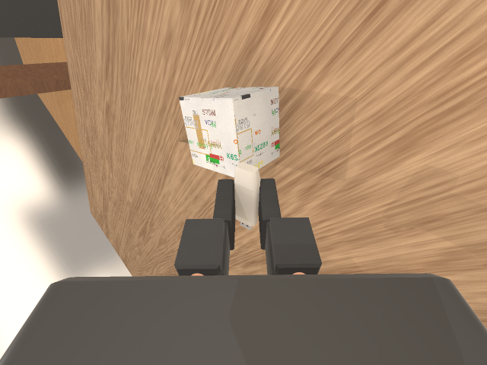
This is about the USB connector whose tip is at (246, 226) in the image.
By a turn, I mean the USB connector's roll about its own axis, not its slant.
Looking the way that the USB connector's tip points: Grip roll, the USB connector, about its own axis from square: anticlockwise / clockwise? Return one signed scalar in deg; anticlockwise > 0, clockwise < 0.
-31
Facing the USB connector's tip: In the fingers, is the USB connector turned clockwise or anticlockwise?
Anticlockwise
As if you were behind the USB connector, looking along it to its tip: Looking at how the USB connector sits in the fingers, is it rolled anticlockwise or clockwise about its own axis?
Clockwise
